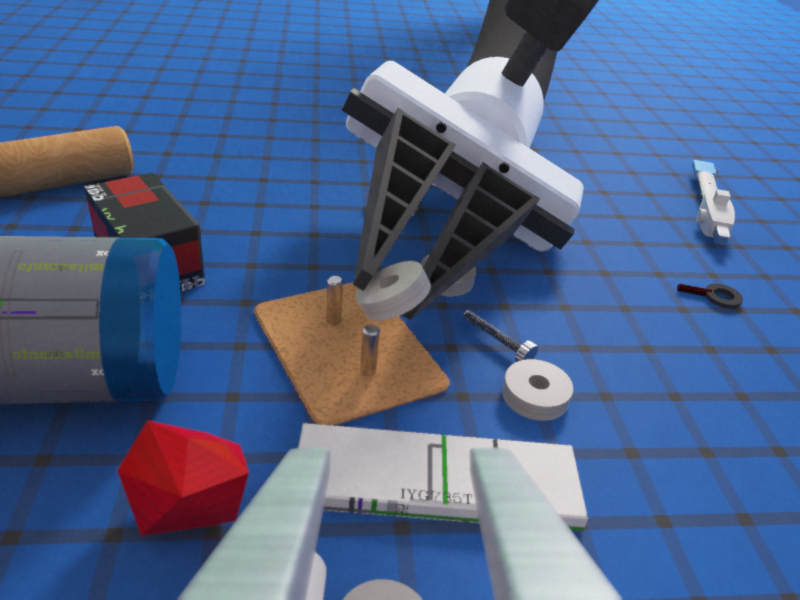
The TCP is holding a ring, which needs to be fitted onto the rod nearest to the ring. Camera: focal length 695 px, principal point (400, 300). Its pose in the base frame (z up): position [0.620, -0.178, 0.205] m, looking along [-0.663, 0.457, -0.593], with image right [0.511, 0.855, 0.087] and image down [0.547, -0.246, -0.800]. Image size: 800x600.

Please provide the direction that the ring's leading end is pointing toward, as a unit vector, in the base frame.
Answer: [0.37, 0.35, -0.86]
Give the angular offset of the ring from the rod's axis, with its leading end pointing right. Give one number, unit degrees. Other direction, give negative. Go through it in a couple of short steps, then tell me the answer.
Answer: Leading end at (397, 299)
10 mm back along its center line: (385, 275)
If it were straight, that would be at (400, 275)
The difference has a component of 14.9 px left
At about 3.01 px/mm, that's 14.9 / 3.01 = 5.0 mm
Its upper end leans asin(5.0 / 10) = 30° that way, so its leading end points right
So: 30
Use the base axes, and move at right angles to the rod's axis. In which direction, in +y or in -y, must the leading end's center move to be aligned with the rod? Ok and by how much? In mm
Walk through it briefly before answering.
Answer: Move right ≈ -8.1 mm, along [0.55, 0.84, 0.00]
Move away from the camera ≈ -0.9 mm, along [-0.84, 0.55, 0.00]
y: -8.1 × 0.84 + -0.9 × 0.55 = -7.3 mm
So: -y, 7.3 mm
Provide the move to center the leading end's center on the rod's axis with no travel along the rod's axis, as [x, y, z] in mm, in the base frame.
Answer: [-3.6, -7.3, 0.0]
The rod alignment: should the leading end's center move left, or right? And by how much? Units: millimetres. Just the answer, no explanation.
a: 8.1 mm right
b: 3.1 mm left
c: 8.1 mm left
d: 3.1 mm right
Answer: c
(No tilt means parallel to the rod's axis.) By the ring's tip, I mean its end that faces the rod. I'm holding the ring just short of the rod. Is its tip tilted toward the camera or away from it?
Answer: Toward the camera.
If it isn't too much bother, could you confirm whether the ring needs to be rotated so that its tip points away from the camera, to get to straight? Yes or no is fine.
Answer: Yes
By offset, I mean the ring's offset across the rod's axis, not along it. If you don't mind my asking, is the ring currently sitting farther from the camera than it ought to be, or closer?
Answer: farther
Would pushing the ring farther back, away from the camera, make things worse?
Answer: Yes
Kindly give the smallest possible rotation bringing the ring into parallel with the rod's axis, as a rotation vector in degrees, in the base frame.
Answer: [-21, 22, 0]
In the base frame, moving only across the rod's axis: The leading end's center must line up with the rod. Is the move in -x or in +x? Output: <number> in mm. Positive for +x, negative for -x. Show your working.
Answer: Move right ≈ -8.1 mm, along [0.55, 0.84, 0.00]
Move away from the camera ≈ -0.9 mm, along [-0.84, 0.55, 0.00]
x: -8.1 × 0.55 + -0.9 × -0.84 = -3.7 mm
So: -3.7
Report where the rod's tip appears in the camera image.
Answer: (371, 328)
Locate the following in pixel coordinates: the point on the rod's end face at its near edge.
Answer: (371, 332)
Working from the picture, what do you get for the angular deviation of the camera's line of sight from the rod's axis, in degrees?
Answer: 51°
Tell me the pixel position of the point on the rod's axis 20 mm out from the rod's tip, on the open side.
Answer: (375, 282)
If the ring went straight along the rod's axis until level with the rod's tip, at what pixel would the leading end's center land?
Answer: (394, 329)
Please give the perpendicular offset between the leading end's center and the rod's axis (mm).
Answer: 8.1 mm
